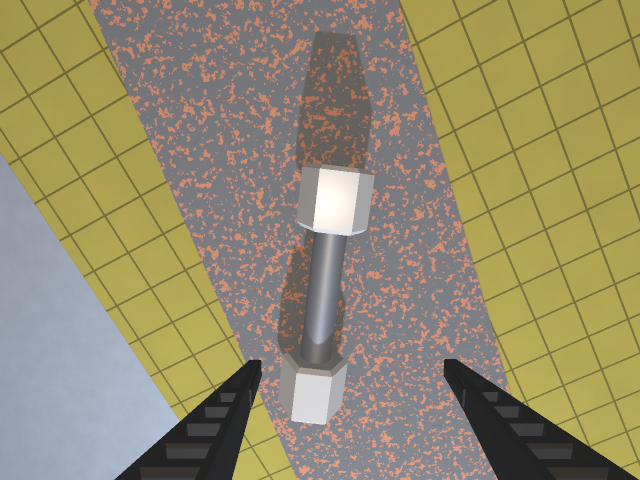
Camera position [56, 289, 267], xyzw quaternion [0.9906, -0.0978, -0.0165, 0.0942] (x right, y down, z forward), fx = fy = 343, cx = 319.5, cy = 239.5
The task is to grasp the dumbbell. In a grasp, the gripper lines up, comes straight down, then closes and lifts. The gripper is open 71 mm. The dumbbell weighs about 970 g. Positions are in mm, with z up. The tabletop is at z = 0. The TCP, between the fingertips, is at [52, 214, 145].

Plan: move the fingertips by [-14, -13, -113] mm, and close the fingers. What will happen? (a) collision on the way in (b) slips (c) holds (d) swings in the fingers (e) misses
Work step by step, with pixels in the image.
Open fingertips: [274, 300] and [372, 300]
Their height above the table: 32 mm
Way in: clear.
The fingers overlap it by 2 mm from their tips.
They meet a corner or a slope.
That's too steep for friction to hold.
Answer: b

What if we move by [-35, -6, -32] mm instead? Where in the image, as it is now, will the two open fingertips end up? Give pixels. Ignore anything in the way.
[207, 354] and [352, 353]

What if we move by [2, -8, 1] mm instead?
[269, 385] and [450, 385]

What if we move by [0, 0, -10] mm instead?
[265, 355] and [435, 354]

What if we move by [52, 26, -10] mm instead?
[378, 273] and [557, 272]

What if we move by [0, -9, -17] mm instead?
[273, 364] and [433, 363]

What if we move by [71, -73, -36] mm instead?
[437, 430] and [574, 430]

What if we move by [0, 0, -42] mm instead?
[276, 322] and [415, 321]
